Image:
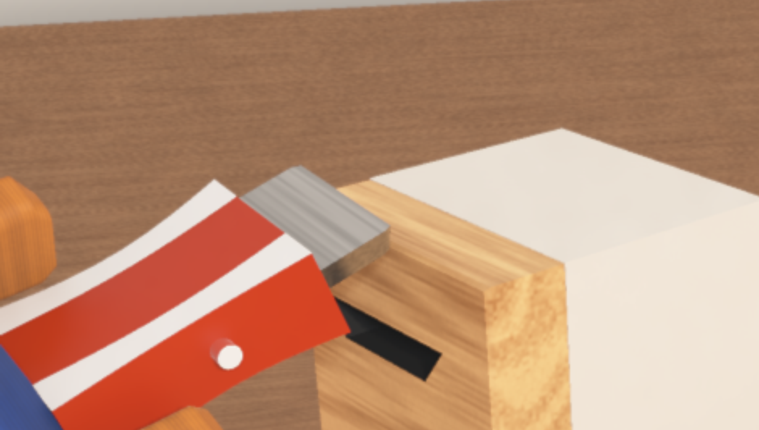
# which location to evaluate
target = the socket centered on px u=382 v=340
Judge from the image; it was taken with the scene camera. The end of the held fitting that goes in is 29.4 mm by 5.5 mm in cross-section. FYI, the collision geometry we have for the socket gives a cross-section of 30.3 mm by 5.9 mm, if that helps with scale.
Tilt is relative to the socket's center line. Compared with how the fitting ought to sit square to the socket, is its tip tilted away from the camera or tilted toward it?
Toward it
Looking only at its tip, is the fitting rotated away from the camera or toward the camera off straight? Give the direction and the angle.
Toward the camera, 15°
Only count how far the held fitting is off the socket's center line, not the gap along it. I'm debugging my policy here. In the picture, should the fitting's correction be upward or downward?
Downward
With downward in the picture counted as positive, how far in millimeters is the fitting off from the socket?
-18.3 mm
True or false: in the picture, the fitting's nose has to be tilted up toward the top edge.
False
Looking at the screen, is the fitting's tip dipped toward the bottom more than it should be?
No
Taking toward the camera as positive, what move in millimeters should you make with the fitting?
-8.2 mm
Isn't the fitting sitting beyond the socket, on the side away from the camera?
No
